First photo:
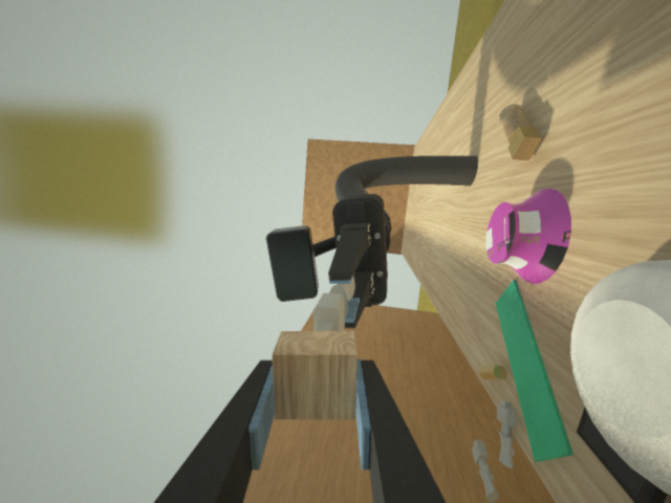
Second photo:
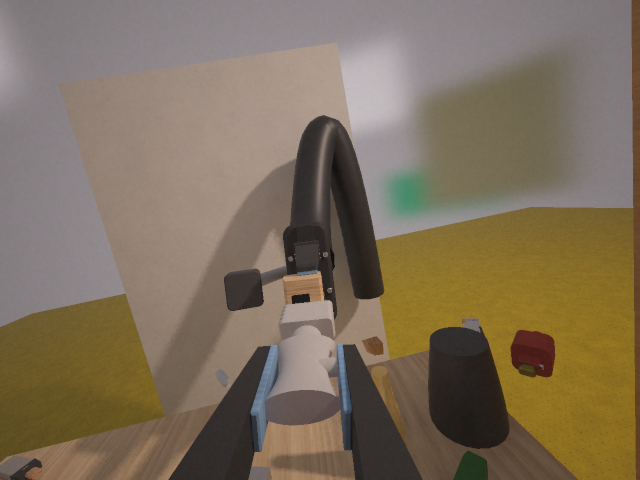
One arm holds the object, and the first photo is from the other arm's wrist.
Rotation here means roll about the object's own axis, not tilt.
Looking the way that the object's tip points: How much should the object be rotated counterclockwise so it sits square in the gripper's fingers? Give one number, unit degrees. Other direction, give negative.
-5

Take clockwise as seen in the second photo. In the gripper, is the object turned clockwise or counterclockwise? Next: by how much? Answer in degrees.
Counterclockwise, 5°

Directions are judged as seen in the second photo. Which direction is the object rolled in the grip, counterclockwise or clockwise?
Counterclockwise
